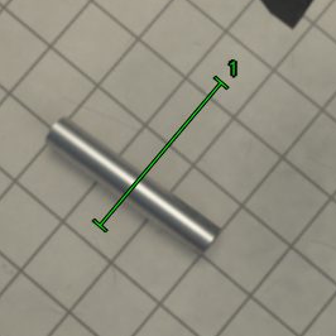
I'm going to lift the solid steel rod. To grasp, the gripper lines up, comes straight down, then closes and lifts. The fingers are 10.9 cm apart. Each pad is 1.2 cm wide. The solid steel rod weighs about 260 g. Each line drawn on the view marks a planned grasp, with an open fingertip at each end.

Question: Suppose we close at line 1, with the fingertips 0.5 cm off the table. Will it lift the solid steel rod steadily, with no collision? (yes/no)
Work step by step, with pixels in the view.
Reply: Open fingertips: (100, 225) and (221, 82)
Way in: clear.
The fingers overlap it by 1.5 cm from their tips.
Width at the pads: 1.9 cm
Once gripped, the pads press on it head-on.
Weight: about 260 g
Center of mass: (132, 186), 0.1 cm horizontally from the middle of where it's gripped
The pads can hold that.
Answer: yes
